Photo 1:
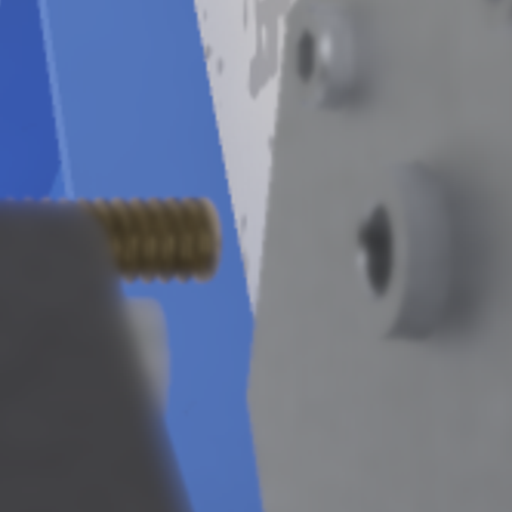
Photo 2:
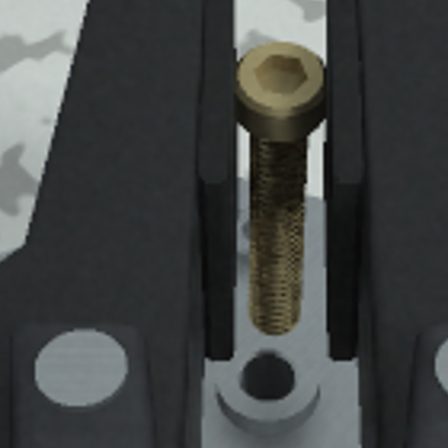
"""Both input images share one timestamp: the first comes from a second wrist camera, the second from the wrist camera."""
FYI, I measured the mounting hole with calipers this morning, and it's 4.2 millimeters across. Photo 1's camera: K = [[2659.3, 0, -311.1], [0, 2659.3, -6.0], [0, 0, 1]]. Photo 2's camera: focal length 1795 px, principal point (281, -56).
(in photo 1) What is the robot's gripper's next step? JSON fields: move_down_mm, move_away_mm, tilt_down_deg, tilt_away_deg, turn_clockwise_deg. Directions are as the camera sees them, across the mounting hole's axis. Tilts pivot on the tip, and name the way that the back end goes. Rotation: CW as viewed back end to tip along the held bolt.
{"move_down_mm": 0.3, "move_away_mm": 0.4, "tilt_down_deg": -2, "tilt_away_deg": 3, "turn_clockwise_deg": 0}

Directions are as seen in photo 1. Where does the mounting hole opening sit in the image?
(374, 250)

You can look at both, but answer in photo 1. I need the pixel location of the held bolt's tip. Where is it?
(208, 239)

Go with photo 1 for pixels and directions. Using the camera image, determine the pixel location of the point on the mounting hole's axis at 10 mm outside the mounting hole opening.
(161, 245)

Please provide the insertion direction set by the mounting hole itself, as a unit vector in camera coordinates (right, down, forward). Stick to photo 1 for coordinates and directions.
[1.00, 0.03, 0.09]

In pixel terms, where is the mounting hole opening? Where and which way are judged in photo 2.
(268, 375)

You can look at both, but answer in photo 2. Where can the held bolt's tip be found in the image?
(274, 314)

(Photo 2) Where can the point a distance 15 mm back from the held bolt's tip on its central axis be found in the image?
(277, 196)

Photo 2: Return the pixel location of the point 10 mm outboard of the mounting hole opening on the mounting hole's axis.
(268, 297)

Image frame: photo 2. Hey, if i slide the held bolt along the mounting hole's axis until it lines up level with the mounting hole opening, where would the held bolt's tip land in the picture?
(274, 375)

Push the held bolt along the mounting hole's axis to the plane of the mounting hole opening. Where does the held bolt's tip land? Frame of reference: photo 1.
(377, 243)

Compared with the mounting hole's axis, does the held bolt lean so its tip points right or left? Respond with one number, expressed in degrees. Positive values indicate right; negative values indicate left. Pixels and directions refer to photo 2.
-0.5

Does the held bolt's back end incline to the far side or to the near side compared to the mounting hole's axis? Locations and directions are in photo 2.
Near side

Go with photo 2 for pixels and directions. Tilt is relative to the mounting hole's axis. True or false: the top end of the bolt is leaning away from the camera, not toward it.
False
